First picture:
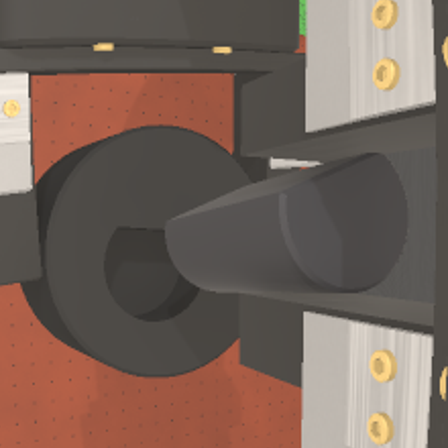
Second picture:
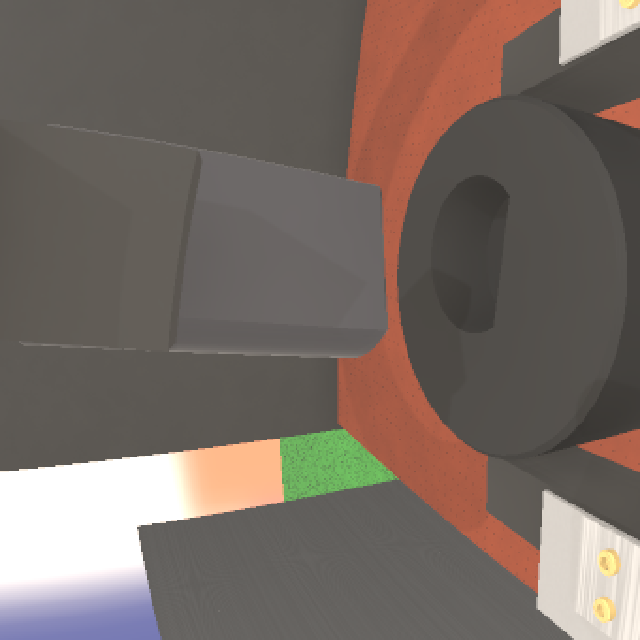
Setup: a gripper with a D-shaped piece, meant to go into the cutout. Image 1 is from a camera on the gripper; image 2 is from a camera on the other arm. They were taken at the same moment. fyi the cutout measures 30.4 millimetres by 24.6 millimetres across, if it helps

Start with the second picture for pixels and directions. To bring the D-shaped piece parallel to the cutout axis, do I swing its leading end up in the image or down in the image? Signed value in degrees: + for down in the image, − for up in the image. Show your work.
Leading end at (361, 271)
20 mm back along its center line: (238, 256)
If it were straight, that would be at (234, 272)
The difference has a component of 16.1 px up in the image
At about 7.22 px/mm, that's 16.1 / 7.22 = 2.2 mm
Its tail end leans asin(2.2 / 20) = 6° that way, so its leading end points down in the image
Final answer: -6
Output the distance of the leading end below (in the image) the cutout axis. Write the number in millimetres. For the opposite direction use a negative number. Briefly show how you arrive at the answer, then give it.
Leading end at (361, 271), cutout at (471, 254)
Gap along the axis ≈ 26.3 mm
Pushed straight in, it lands at (496, 272)
Its miss has a component of 17.5 px down in the image
Scale that way ≈ 5.39 px/mm
Offset = 17.5 / 5.39 = 3.2 mm
Final answer: 3.2
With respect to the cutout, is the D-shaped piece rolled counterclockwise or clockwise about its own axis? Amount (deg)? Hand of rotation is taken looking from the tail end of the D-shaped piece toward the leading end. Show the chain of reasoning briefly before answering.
Across its leading end, its midline runs from (359, 197) to (365, 350)
Matched to the cutout, that would run from (377, 191) to (347, 348)
So it's rolled about 26° counterclockwise
Final answer: 26° counterclockwise
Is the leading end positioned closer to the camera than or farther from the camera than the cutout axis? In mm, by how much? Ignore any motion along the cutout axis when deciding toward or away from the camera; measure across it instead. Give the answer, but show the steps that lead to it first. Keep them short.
The second picture: leading end at (361, 271), cutout at (471, 254)
The first picture: leading end at (218, 233), cutout at (156, 264)
Let g be the gap along the axis, d the offset away from the second picture's camera, and s the offset downward in the second picture
s ≈ 3.2 mm
In the second picture it looks 17.0 mm out along the axis: 0.82 g + 0.57 d - 0.01 s = 17.0
In the first picture it looks -8.5 mm across the axis (down is positive): 0.98 d - 0.21 s = -8.5
Solving: g = 26.3 mm, d = -8.0 mm
Final answer: 8.0 mm closer
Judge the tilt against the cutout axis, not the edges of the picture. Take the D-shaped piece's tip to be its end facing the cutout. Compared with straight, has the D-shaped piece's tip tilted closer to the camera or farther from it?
Farther from the camera.
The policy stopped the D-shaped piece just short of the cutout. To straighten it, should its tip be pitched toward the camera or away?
Its tip should be pitched toward the camera.
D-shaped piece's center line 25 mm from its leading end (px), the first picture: (273, 224)
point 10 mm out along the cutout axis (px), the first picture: (174, 266)
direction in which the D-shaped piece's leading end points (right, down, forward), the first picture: [-0.52, 0.01, 0.86]
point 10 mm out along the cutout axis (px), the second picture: (426, 252)
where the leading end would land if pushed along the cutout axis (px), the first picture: (165, 233)
